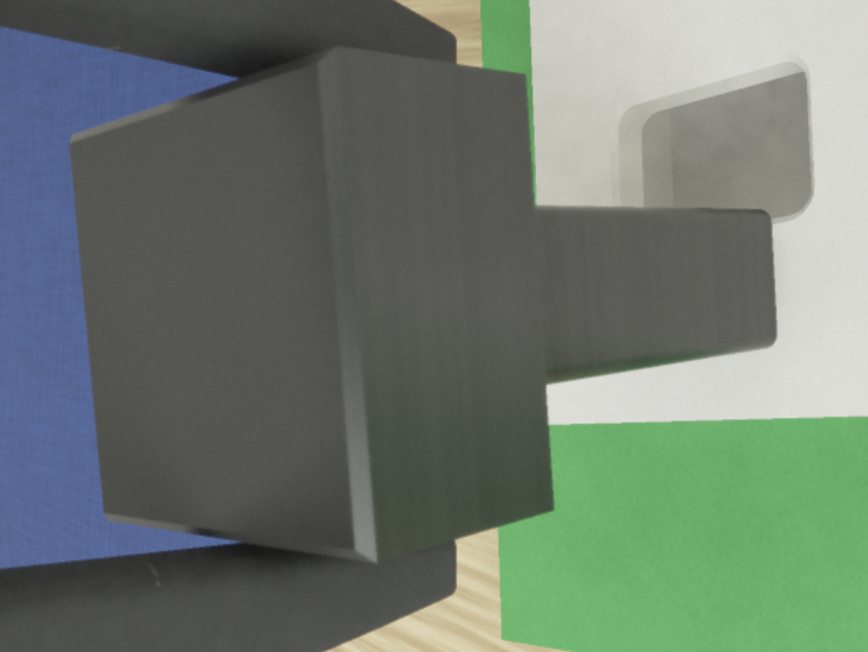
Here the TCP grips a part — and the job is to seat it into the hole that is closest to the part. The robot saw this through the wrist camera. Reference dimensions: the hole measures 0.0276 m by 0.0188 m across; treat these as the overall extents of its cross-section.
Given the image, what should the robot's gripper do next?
Tilt the part's rear end 4.8° toward the top of the picture and 4.9° further from the camera, pivoting on its tip. Turn it 2.6° anticlockwise, as seen from its rear end. Shift the part 0.016 m toward the top of the picture and 0.005 m further from the camera. Then slide it straight in.
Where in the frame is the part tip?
[677, 285]
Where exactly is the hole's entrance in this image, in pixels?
[703, 156]
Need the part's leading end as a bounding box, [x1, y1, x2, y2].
[588, 206, 778, 354]
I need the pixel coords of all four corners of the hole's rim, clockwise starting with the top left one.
[613, 109], [802, 54], [809, 211], [618, 244]
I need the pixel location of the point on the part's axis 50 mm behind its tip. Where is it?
[393, 306]
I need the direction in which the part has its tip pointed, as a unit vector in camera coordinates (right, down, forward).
[0.72, -0.10, 0.69]
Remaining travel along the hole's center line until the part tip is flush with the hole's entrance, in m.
0.007 m
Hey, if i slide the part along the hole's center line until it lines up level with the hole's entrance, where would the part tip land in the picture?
[711, 289]
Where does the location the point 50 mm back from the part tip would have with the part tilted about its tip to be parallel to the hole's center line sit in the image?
[369, 254]
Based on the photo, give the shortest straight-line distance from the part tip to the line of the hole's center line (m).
0.017 m
